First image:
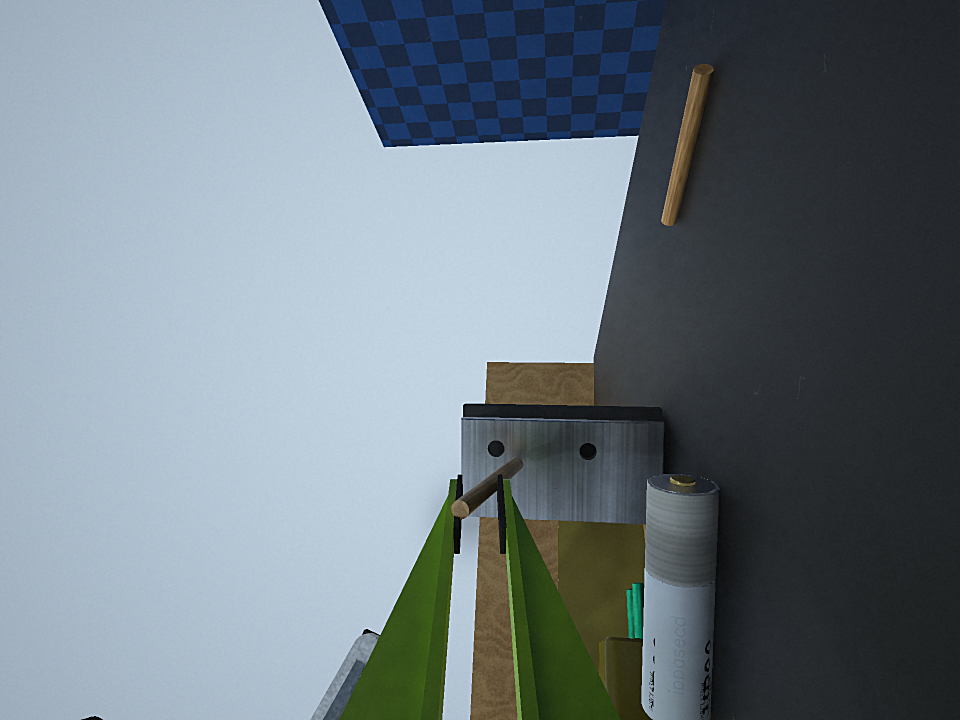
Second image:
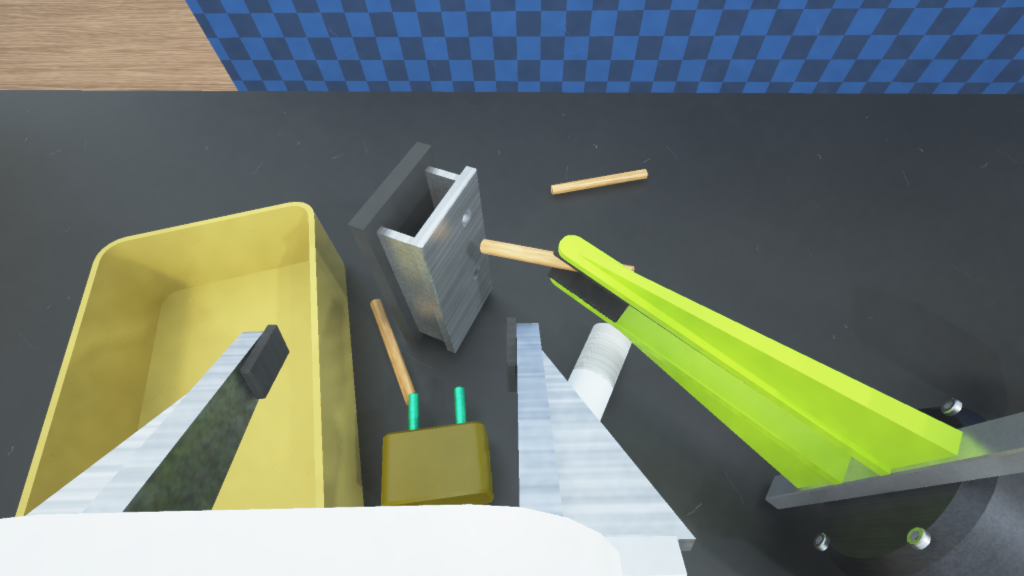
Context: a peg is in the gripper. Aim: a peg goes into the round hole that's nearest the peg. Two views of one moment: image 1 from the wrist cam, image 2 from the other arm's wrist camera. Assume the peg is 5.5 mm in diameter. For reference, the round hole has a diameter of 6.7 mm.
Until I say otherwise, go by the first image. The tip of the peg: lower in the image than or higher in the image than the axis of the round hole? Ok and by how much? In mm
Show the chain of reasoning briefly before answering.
Leading end at (516, 464), round hole at (496, 448)
Gap along the axis ≈ 8.2 mm
Pushed straight in, it lands at (517, 459)
Its miss has a component of 9.7 px down in the image
Scale that way ≈ 2.51 px/mm
Offset = 9.7 / 2.51 = 3.9 mm
Final answer: 3.9 mm lower
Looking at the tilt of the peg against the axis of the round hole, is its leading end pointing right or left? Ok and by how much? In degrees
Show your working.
Leading end at (516, 464)
50 mm back along its center line: (469, 502)
If it were straight, that would be at (503, 505)
The difference has a component of 34.9 px left
At about 3.39 px/mm, that's 34.9 / 3.39 = 10.3 mm
Its rear end leans asin(10.3 / 50) = 12° that way, so its leading end points right
Final answer: 12° right
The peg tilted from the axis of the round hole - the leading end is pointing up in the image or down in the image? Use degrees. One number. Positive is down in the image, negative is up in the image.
0
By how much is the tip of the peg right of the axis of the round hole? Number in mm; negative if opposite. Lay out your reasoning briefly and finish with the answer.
Leading end at (516, 464), round hole at (496, 448)
Gap along the axis ≈ 8.2 mm
Pushed straight in, it lands at (517, 459)
Its miss has a component of 21.9 px right
Scale that way ≈ 2.53 px/mm
Offset = 21.9 / 2.53 = 8.7 mm
Final answer: 8.7
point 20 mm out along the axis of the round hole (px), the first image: (490, 460)
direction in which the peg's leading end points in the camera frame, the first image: [0.34, -0.05, 0.94]
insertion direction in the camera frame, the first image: [0.14, -0.06, 0.99]
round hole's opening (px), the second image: (466, 217)
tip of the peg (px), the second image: (483, 246)
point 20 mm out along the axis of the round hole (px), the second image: (515, 233)
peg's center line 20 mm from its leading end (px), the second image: (530, 255)
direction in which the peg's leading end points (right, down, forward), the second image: [-0.88, -0.20, 0.42]
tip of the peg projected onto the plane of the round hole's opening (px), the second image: (464, 239)
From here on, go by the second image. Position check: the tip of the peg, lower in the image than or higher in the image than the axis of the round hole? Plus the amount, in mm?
8.2 mm lower
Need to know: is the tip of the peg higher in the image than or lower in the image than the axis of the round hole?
lower
